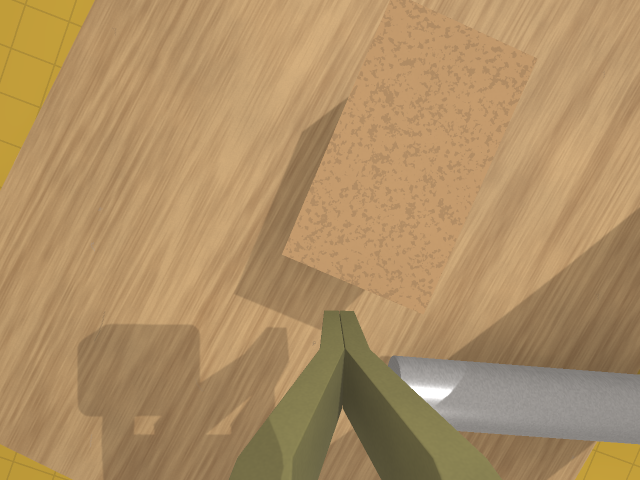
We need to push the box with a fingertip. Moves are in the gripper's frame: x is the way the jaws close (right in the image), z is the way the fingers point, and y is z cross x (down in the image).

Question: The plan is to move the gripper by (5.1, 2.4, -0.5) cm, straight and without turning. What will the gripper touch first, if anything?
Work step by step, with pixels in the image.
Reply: Path of the gripper's tip: (338, 336) to (469, 402)
Height above the table: 7.5 cm to 7.5 cm
Nothing is in the way.
Answer: Nothing

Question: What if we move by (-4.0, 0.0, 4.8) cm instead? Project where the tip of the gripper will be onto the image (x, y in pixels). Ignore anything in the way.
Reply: (253, 287)

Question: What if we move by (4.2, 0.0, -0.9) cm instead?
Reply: (459, 351)

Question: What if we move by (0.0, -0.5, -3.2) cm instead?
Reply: (346, 379)

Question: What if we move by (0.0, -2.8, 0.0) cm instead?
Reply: (340, 265)
